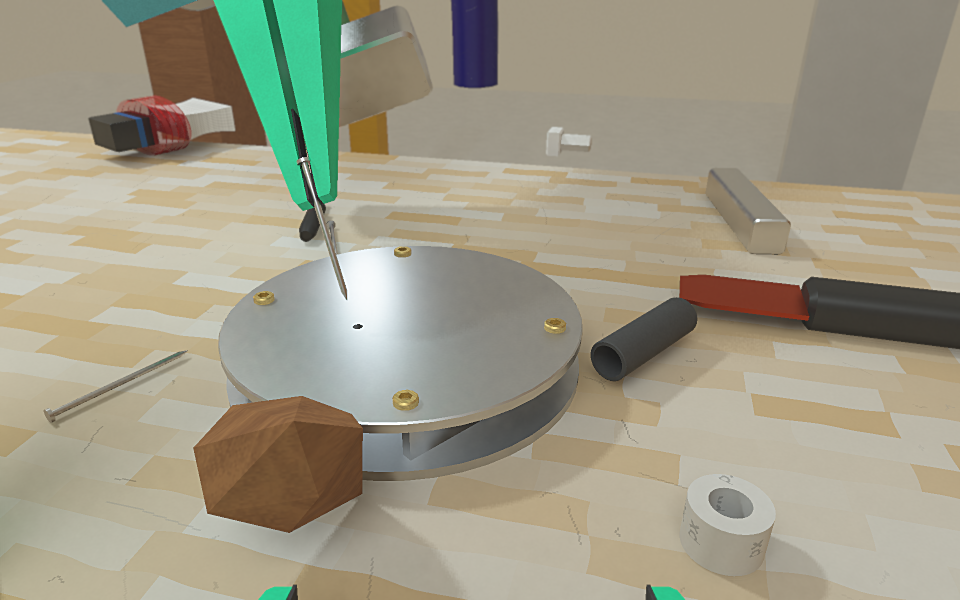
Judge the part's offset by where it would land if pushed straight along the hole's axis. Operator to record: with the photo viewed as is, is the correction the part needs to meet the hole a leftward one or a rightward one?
Rightward
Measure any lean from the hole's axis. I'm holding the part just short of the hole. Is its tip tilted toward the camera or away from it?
Toward the camera.
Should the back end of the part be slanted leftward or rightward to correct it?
It should be slanted rightward.
